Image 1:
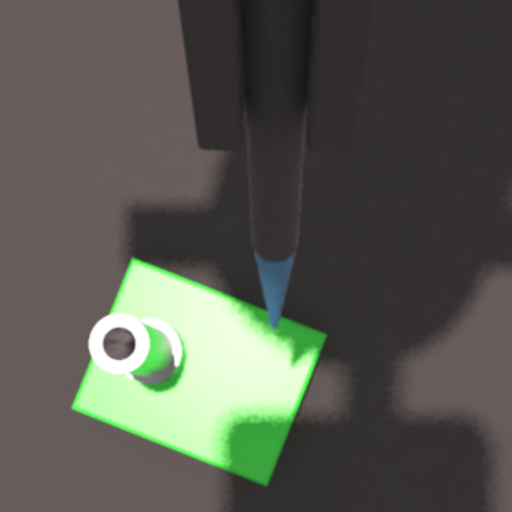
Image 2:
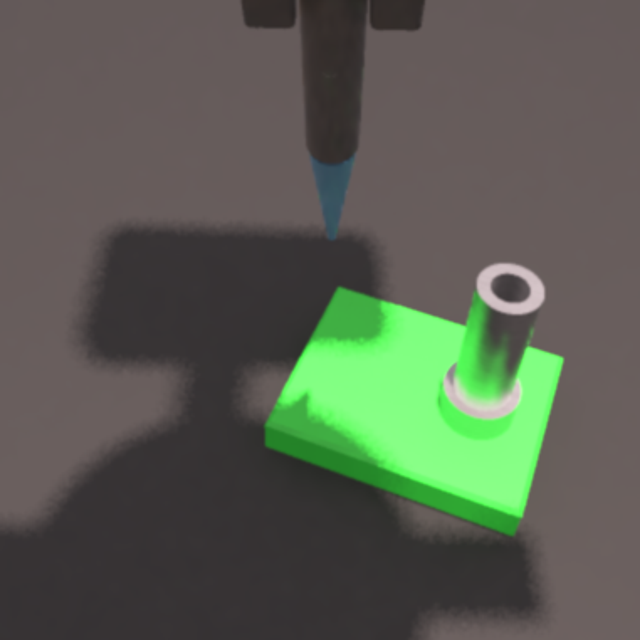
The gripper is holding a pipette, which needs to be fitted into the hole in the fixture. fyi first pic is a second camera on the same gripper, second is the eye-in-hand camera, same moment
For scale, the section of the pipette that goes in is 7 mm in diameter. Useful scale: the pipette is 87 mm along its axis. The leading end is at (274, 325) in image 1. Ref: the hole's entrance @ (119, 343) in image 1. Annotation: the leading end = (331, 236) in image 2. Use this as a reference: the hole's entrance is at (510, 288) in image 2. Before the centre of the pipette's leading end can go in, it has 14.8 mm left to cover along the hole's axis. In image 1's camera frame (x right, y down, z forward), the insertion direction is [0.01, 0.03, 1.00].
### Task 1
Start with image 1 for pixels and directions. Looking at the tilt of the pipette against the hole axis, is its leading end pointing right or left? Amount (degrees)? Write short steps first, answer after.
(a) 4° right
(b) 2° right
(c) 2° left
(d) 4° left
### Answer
Leading end at (274, 325)
50 mm back along its center line: (275, 168)
If it were straight, that would be at (261, 293)
The difference has a component of 13.2 px right
At about 7.4 px/mm, that's 13.2 / 7.4 = 1.8 mm
Its tail end leans asin(1.8 / 50) = 2° that way, so its leading end points left
So: c
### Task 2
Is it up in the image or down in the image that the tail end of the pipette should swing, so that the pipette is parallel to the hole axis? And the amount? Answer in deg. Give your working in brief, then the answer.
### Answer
Leading end at (274, 325)
50 mm back along its center line: (275, 168)
If it were straight, that would be at (261, 293)
The difference has a component of 129.1 px up in the image
At about 7.36 px/mm, that's 129.1 / 7.36 = 17.5 mm
Its tail end leans asin(17.5 / 50) = 20° that way, so its leading end points down in the image
So: Down, 20°
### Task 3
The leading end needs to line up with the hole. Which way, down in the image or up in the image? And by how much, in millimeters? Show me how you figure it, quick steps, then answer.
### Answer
Leading end at (274, 325), hole at (119, 343)
Gap along the axis ≈ 14.8 mm
Pushed straight in, it lands at (276, 331)
Its miss has a component of 12.2 px up in the image
Scale that way ≈ 4.56 px/mm
Offset = 12.2 / 4.56 = 2.7 mm
So: Down, 2.7 mm
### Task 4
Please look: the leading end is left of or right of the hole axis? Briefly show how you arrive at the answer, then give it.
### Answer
Leading end at (274, 325), hole at (119, 343)
Gap along the axis ≈ 14.8 mm
Pushed straight in, it lands at (276, 331)
Its miss has a component of 157.5 px right
Scale that way ≈ 4.56 px/mm
Offset = 157.5 / 4.56 = 34.5 mm
So: Right
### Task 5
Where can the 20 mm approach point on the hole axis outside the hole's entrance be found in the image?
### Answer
(94, 337)
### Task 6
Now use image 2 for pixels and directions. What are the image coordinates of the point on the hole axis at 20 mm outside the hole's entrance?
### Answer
(532, 210)
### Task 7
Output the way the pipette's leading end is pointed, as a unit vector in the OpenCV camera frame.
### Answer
[-0.03, 0.38, 0.92]
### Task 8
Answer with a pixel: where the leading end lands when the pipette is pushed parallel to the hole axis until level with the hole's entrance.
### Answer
(328, 293)
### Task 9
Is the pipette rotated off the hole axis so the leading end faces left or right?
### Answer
Left
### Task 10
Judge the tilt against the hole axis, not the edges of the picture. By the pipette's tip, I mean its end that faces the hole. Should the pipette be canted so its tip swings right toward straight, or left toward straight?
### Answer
Right
